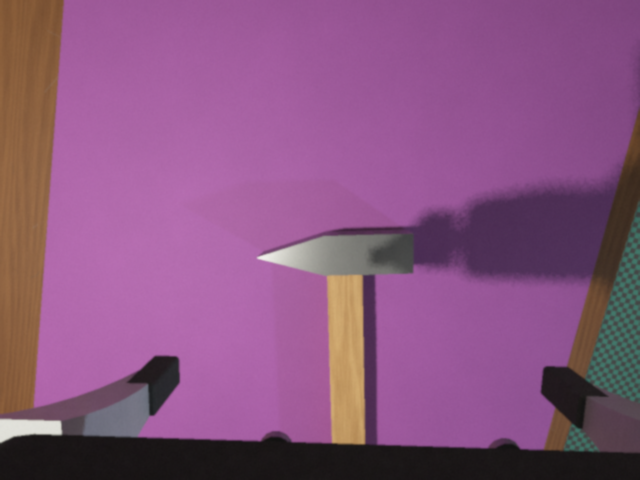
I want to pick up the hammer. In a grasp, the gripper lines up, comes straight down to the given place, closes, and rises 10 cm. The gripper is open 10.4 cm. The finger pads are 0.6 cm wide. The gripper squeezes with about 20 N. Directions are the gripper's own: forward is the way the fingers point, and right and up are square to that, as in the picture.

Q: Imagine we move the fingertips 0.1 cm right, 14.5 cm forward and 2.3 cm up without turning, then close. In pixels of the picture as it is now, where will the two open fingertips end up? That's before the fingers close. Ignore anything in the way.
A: (266, 234) and (422, 237)

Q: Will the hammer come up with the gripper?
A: No
